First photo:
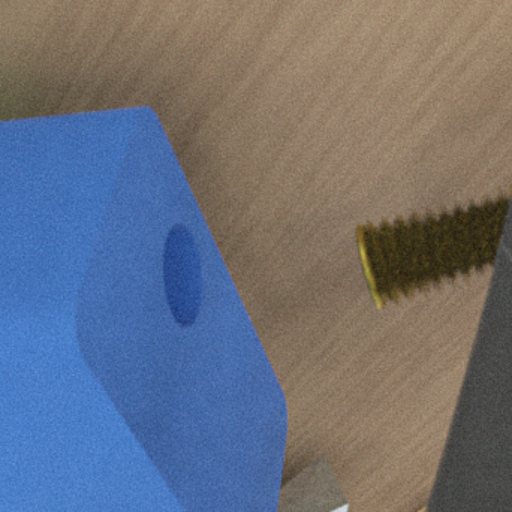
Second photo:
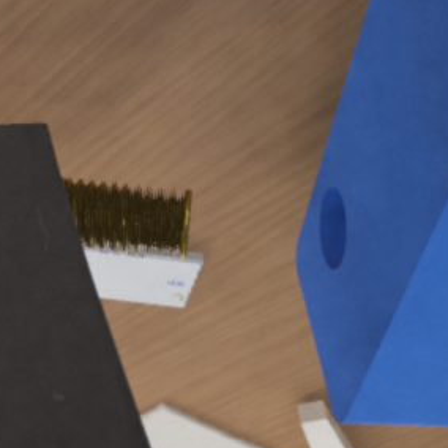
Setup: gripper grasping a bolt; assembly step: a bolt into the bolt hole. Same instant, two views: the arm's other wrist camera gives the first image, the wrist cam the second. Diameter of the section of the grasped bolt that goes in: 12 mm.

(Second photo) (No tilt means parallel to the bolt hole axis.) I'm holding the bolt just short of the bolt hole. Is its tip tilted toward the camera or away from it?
Toward the camera.
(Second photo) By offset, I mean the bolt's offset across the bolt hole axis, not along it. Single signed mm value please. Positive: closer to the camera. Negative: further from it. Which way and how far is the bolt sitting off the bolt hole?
1.6
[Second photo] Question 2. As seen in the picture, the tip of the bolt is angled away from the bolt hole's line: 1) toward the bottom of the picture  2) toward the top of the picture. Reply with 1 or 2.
1
